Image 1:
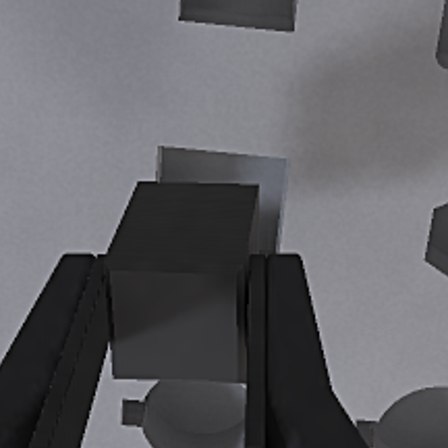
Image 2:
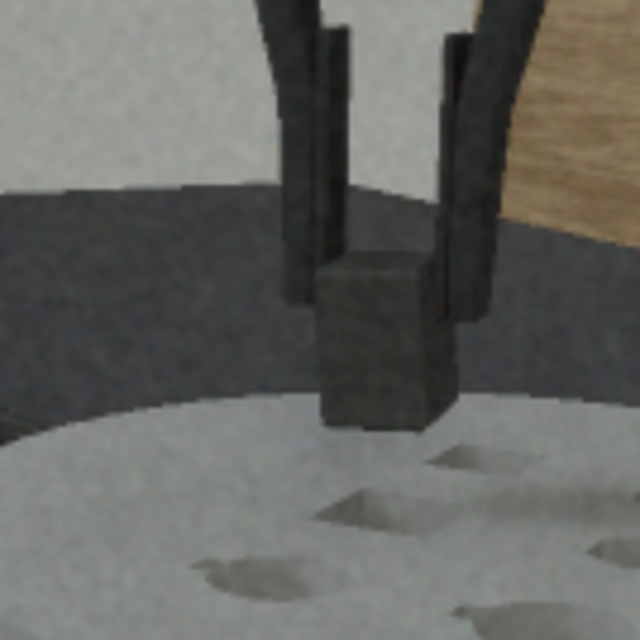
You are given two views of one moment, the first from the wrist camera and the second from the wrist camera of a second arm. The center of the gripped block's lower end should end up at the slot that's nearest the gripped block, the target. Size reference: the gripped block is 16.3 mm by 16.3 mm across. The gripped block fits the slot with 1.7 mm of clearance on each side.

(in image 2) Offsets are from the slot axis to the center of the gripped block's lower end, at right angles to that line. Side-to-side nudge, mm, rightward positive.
1 mm
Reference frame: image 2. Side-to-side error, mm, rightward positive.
-1 mm
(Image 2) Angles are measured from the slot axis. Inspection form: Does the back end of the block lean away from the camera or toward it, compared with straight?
The back end leans 2° toward the camera.
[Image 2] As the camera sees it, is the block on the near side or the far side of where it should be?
the far side
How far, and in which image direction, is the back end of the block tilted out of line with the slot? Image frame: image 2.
5° to the left
